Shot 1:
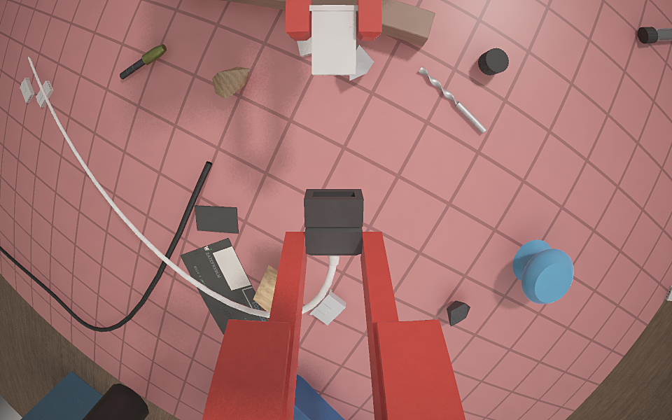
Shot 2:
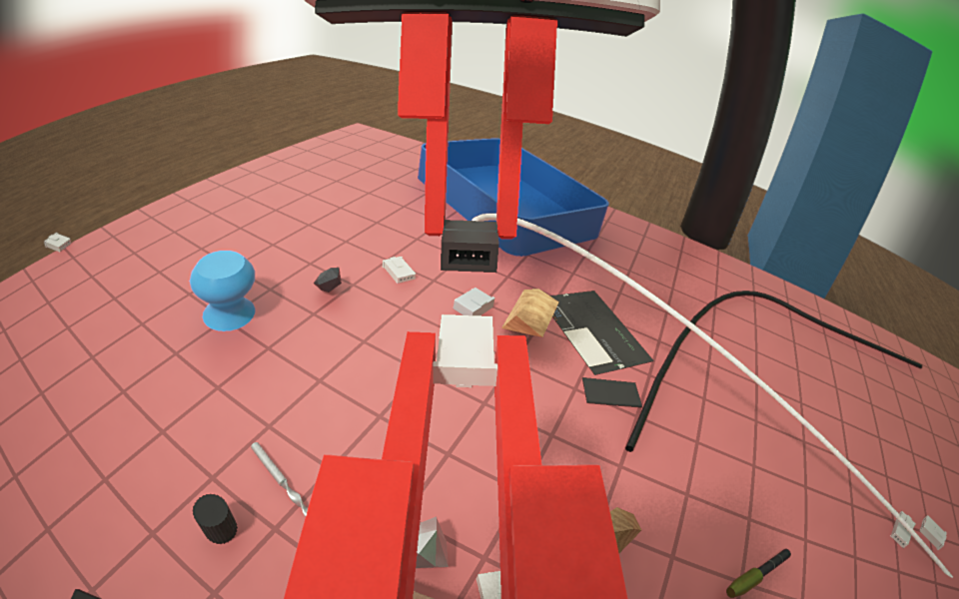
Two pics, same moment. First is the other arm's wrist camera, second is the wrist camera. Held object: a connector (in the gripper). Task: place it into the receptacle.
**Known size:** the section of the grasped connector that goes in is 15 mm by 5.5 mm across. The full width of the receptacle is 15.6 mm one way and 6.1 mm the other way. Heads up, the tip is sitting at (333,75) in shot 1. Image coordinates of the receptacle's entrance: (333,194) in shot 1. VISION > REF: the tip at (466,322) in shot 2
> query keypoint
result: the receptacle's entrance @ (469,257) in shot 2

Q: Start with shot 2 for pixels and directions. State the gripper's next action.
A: It's lined up and straight, so guide it straight in.
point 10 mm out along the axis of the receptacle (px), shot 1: (333,168)
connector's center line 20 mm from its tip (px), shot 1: (333,19)
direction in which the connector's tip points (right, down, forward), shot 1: [0.00, 0.94, 0.33]
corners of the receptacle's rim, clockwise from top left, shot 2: (448,249), (490,251), (489,265), (448,263)
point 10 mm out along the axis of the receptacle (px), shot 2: (468,269)
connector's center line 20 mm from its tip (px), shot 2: (465,364)
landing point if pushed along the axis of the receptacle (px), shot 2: (469,257)
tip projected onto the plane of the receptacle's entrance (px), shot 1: (333,194)
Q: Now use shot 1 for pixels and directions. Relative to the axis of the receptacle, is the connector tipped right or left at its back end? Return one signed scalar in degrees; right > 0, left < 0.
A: 0
